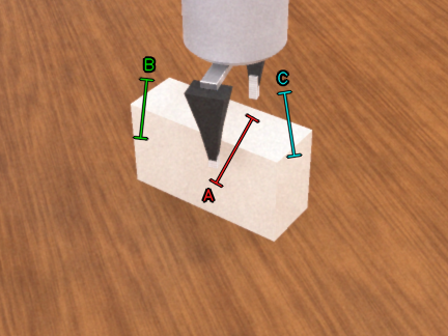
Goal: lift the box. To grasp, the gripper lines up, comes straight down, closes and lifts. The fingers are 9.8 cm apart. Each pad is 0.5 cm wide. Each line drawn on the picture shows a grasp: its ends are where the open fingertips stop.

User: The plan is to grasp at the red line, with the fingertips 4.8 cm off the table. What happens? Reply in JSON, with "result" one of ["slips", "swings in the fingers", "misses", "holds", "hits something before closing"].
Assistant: {"result": "holds"}
